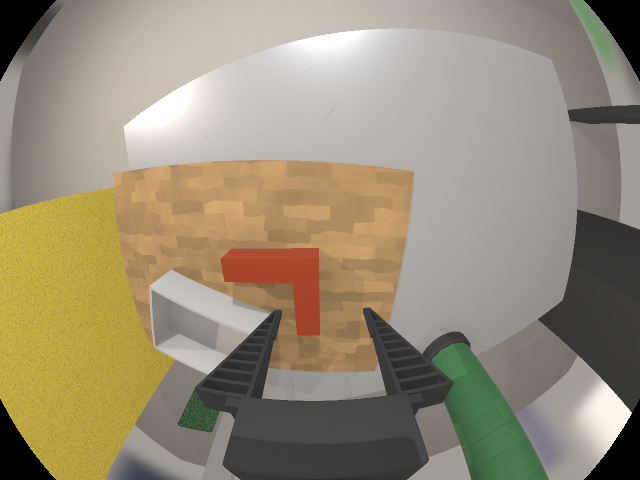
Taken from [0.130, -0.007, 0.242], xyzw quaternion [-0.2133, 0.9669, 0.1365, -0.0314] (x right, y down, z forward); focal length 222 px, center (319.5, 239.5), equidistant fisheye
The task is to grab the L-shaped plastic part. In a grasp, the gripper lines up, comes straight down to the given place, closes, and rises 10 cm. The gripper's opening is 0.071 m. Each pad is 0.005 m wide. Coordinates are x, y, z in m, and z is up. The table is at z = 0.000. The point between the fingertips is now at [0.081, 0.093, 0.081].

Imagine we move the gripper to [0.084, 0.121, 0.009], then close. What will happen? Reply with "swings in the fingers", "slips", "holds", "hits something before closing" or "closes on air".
holds
